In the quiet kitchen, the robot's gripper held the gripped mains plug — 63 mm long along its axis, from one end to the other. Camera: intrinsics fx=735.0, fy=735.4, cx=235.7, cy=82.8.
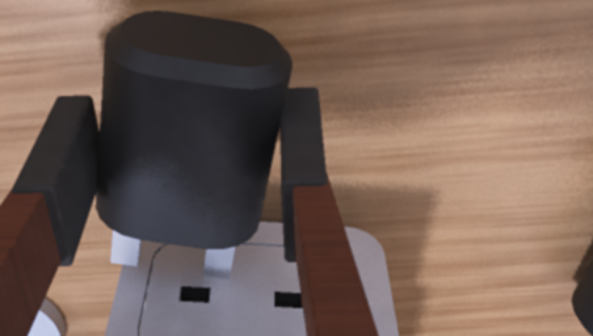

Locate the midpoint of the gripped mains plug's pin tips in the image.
x=170, y=266

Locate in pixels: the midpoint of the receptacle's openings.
x=242, y=297

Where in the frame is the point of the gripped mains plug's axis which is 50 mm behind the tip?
x=194, y=91

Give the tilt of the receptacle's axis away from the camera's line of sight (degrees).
43°

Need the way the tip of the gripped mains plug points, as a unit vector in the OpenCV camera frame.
[-0.14, 0.84, 0.52]

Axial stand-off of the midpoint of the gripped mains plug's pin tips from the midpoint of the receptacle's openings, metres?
0.0017 m

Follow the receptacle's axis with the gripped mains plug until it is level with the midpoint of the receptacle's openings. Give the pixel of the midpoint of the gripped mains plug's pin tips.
x=170, y=271

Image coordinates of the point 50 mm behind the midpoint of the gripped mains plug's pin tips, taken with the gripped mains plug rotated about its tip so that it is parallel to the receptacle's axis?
x=167, y=87

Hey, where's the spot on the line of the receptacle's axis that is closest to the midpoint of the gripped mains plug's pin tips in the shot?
x=242, y=292

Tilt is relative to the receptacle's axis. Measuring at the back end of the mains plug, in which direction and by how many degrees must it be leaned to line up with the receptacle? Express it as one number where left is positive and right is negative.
+6°

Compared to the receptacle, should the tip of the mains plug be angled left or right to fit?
Right.

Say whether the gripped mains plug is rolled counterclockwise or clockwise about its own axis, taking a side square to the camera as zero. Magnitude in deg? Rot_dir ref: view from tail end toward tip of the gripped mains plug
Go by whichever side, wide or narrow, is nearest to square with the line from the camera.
Clockwise, 2°

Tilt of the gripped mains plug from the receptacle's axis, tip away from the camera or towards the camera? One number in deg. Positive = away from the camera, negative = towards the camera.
+1

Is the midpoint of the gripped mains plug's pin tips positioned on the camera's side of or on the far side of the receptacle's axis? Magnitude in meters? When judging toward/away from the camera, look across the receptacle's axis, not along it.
Far side, 0.0081 m

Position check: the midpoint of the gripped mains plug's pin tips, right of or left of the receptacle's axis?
Left

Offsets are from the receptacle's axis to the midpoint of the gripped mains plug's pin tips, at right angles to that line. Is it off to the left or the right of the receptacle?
left
